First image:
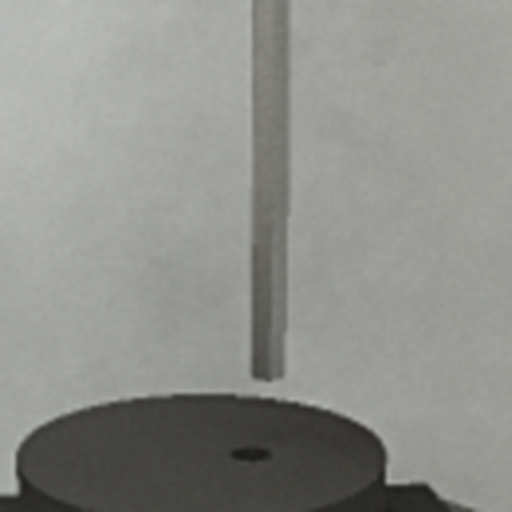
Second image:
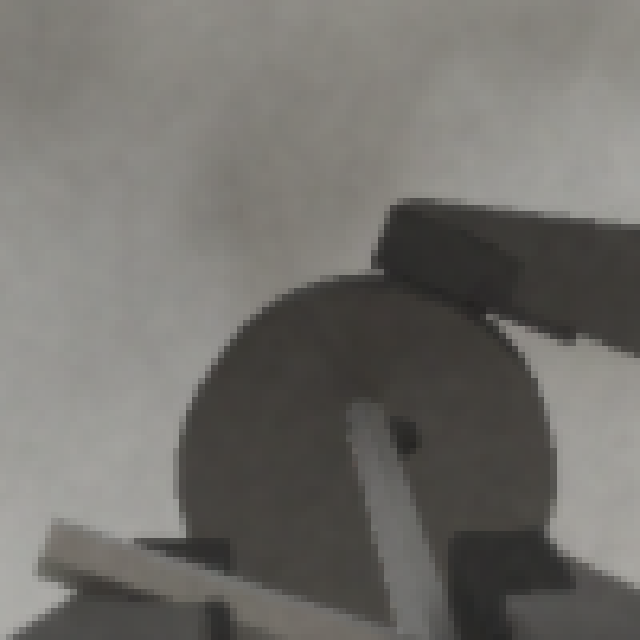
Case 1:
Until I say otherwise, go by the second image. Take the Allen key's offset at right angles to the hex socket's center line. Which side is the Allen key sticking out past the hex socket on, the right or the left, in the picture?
left
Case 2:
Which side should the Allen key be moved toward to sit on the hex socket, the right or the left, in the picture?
right
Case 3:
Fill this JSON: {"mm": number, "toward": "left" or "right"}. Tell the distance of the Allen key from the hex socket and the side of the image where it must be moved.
{"mm": 3.4, "toward": "right"}
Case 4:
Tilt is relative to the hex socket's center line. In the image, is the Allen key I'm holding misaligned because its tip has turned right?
No
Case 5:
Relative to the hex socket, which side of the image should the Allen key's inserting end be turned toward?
Right
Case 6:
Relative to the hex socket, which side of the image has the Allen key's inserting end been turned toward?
Left
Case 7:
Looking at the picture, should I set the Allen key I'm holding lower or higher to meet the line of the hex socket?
lower
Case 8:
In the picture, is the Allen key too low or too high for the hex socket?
It's too high in the picture.
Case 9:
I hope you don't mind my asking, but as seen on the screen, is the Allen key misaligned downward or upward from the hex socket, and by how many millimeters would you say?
Upward, 3.8 mm
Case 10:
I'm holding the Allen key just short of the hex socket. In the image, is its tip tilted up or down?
Up
